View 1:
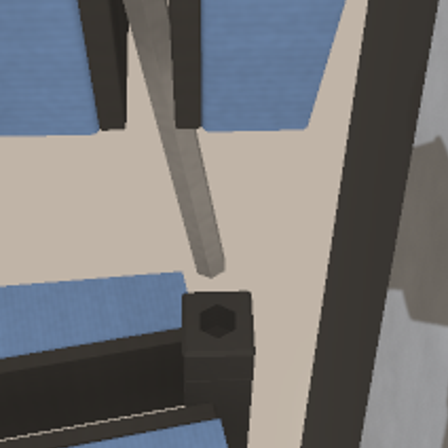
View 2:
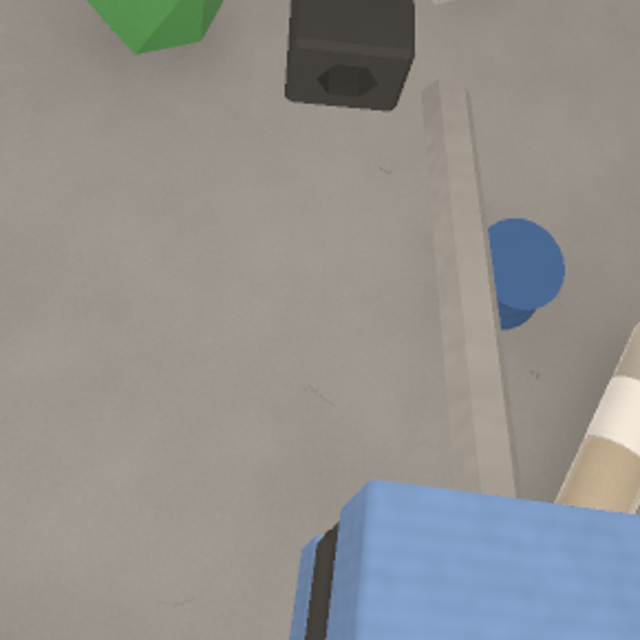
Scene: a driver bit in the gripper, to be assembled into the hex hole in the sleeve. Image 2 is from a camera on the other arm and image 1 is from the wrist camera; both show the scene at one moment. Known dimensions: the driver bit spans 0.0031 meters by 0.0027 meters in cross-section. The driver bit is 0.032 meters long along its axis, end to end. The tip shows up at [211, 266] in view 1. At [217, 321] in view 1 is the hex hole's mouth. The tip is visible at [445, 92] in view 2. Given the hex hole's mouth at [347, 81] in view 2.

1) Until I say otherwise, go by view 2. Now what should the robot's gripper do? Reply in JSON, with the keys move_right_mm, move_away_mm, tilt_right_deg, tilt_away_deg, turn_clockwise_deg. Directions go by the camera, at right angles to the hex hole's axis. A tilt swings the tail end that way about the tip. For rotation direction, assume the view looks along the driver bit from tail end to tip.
{"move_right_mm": -5.9, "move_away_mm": -0.8, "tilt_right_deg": -2, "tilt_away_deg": 8, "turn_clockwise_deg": 0}
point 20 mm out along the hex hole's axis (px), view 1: [219, 172]
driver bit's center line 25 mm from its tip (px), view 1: [160, 60]
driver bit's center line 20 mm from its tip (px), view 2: [480, 414]
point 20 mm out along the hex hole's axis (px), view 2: [339, 423]
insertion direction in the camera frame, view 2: [-0.01, -0.86, 0.51]
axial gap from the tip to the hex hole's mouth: 0.3 mm
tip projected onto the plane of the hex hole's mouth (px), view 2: [445, 87]
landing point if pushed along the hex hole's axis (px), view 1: [211, 268]
